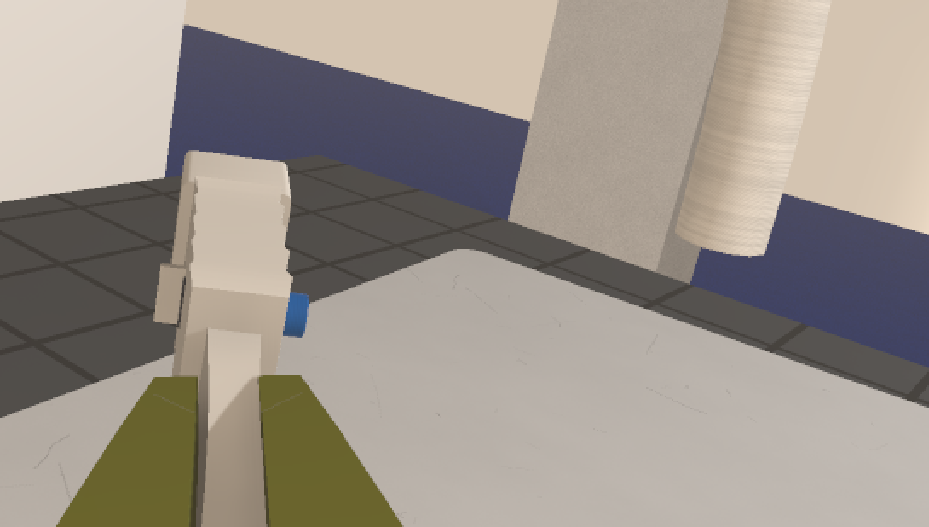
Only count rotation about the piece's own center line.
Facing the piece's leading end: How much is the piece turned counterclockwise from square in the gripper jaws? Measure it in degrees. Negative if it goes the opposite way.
8

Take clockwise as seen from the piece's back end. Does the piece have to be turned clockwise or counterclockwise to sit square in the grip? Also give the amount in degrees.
8 degrees counterclockwise

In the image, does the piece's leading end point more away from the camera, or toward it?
away
